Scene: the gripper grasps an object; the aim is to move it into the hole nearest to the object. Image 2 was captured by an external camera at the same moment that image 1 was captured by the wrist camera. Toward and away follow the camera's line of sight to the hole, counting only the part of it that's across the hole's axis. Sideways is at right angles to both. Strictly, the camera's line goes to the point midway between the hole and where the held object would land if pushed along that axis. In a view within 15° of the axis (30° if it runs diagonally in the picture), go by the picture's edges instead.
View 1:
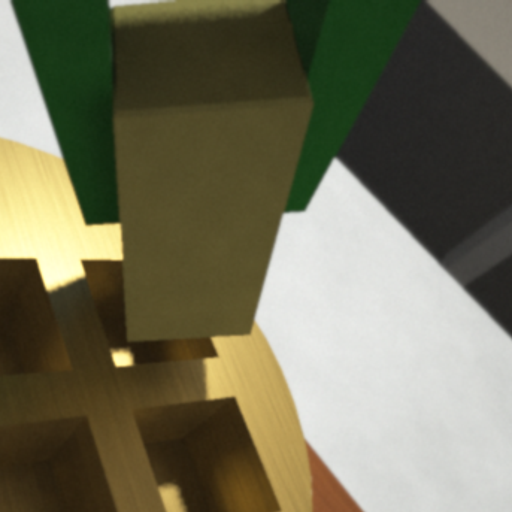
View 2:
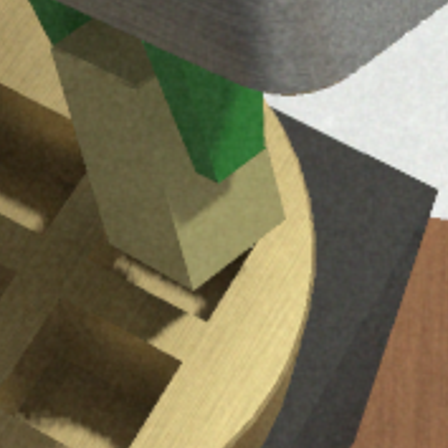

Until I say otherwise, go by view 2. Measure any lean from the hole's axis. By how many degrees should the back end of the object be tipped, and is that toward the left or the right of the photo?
20°, toward the right.
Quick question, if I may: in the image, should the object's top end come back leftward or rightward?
It should come back 20° rightward.
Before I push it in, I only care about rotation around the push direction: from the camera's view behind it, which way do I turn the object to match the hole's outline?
Counterclockwise
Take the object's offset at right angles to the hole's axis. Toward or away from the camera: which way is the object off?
Toward the camera
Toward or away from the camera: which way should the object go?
Away from the camera
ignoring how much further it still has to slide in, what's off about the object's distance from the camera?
it's too close
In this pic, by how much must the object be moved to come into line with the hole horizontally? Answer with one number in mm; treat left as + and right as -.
+3.5 mm
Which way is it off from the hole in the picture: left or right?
Right
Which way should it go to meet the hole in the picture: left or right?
Left
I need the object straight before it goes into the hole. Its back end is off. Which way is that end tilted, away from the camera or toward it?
Away from the camera.
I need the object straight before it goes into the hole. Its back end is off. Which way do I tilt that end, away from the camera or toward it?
Toward the camera.
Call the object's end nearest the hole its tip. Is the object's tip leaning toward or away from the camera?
It's leaning toward the camera.
